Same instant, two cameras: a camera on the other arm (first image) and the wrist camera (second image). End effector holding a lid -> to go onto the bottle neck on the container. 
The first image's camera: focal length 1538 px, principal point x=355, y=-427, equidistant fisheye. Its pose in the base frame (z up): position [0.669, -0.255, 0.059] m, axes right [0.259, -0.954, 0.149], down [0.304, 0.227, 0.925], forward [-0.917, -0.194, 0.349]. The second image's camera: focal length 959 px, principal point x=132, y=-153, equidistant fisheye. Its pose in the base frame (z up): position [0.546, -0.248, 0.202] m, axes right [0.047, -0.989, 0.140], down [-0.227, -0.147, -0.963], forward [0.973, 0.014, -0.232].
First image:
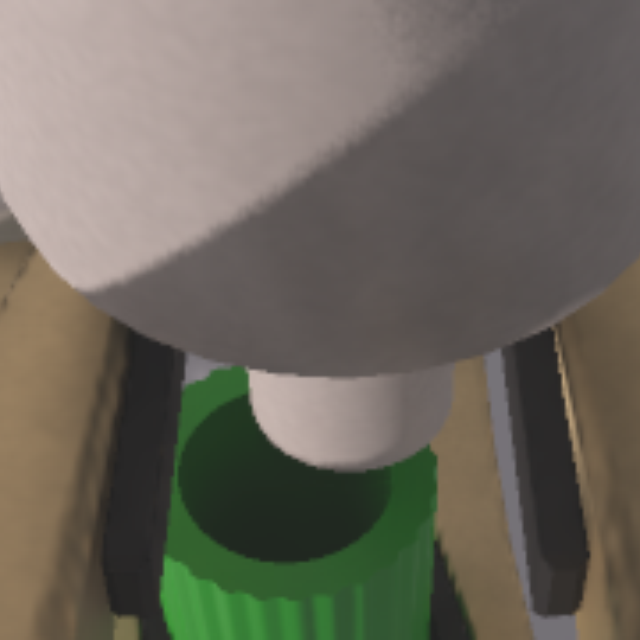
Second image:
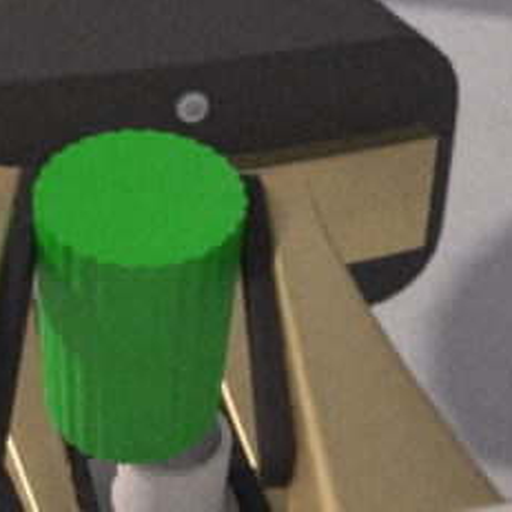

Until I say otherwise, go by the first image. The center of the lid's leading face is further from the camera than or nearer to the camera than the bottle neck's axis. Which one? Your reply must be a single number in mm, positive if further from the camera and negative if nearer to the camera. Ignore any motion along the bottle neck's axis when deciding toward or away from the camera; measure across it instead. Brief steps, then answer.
Leading end at x=286, y=472, bottle neck at x=352, y=393
Gap along the axis ≈ 4.0 mm
Pushed straight on, it lands at x=282, y=433
Its miss has a component of 36.8 px nearer to the camera
Scale that way ≈ 14.09 px/mm
Offset = 36.8 / 14.09 = 2.6 mm
Final answer: -2.6

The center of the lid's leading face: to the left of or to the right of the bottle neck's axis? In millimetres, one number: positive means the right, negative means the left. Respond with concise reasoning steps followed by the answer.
Leading end at x=286, y=472, bottle neck at x=352, y=393
Gap along the axis ≈ 4.0 mm
Pushed straight on, it lands at x=282, y=433
Its miss has a component of 71.8 px to the left
Scale that way ≈ 18.23 px/mm
Offset = 71.8 / 18.23 = 3.9 mm
Final answer: -3.9

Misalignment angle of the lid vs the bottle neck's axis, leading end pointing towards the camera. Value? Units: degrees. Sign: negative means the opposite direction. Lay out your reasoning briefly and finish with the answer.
Leading end at x=286, y=472
20 mm back along its center line: x=298, y=616
If it were straight, that would be at x=300, y=628
The difference has a component of 12.7 px further from the camera
At about 12.51 px/mm, that's 12.7 / 12.51 = 1.0 mm
Its tail end leans asin(1.0 / 20) = 3° that way, so its leading end points nearer to the camera
Final answer: 3
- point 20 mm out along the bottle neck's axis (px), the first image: x=357, y=565
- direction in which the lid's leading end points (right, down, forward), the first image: [-0.01, -0.90, -0.44]
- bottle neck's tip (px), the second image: x=175, y=434
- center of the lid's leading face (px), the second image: x=132, y=395
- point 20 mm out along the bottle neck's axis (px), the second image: x=186, y=297
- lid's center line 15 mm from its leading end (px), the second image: x=136, y=295
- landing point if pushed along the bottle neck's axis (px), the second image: x=131, y=419

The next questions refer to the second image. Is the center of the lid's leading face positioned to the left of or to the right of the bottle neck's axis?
left

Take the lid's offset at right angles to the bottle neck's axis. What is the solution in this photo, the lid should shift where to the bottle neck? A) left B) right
B

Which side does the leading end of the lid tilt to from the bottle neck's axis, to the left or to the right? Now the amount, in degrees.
0 deg
